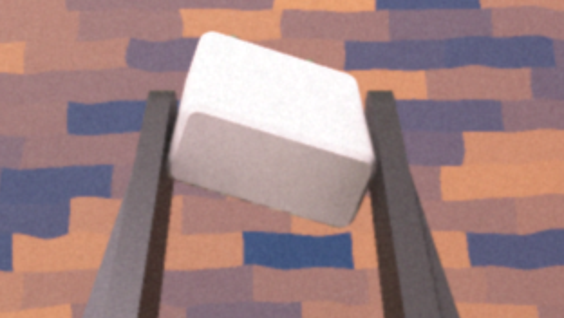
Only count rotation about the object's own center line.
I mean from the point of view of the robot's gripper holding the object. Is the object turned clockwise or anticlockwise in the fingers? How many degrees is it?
clockwise, 19°

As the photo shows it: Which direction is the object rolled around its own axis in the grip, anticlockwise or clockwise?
clockwise

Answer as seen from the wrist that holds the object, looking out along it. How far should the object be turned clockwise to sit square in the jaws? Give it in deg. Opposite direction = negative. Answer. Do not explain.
-19
